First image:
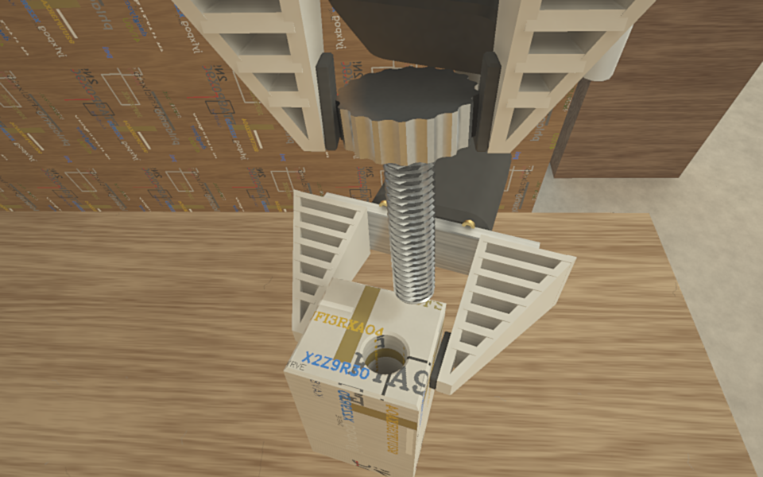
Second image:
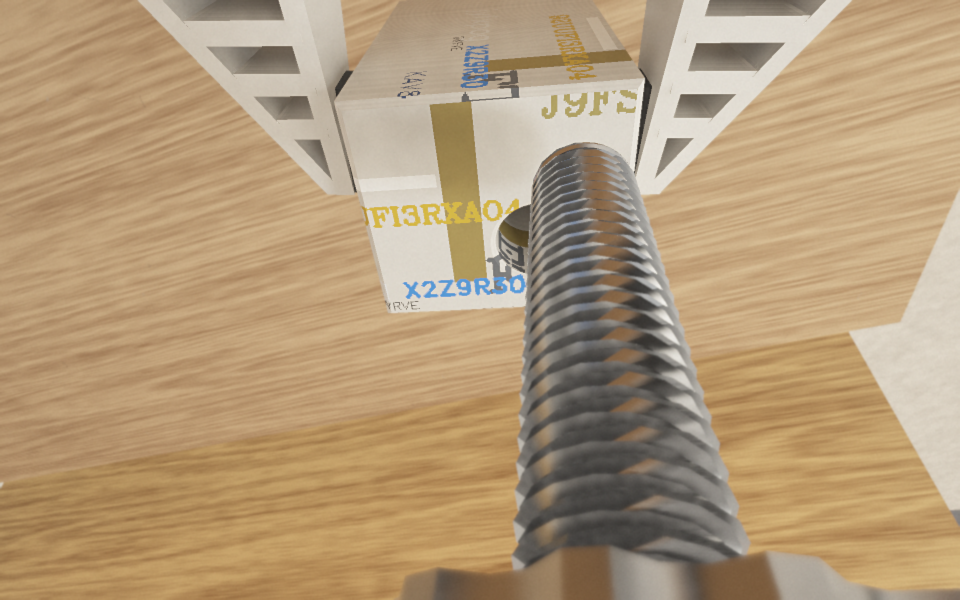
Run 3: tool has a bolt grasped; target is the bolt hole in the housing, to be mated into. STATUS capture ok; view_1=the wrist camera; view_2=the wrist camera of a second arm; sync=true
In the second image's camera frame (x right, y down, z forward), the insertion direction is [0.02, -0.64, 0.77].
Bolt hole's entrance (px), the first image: (384, 352)
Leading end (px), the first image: (414, 290)
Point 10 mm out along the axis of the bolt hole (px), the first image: (384, 332)
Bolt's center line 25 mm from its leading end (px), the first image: (411, 221)
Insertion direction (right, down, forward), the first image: [0.02, 0.72, 0.69]
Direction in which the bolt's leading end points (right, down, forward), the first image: [0.08, 0.76, 0.64]
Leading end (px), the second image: (582, 189)
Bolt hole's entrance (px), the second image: (538, 243)
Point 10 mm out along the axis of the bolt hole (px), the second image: (542, 284)
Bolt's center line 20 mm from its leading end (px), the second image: (595, 294)
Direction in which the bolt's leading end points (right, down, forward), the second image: [0.10, -0.61, 0.79]
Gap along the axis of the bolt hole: 12 mm
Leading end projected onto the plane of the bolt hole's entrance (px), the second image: (570, 146)
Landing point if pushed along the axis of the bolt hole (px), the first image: (413, 314)
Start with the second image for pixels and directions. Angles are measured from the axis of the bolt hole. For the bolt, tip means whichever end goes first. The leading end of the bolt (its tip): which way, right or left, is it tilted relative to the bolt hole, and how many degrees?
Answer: Right, 3.8°
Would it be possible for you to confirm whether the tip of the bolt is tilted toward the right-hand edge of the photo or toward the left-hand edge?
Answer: It is tilted toward the right-hand edge.
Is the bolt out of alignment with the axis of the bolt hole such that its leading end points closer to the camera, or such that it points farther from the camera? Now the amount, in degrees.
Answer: 3.3 degrees farther
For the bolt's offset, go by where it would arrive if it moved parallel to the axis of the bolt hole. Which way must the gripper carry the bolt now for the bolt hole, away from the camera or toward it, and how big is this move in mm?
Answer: Away from the camera, 14 mm.
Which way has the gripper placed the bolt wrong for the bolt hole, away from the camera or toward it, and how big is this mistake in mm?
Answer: Toward the camera, 14 mm.
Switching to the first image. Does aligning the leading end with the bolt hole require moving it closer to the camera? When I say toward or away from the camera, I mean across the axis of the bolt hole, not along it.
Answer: Yes
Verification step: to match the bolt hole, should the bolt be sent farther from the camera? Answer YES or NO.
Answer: NO
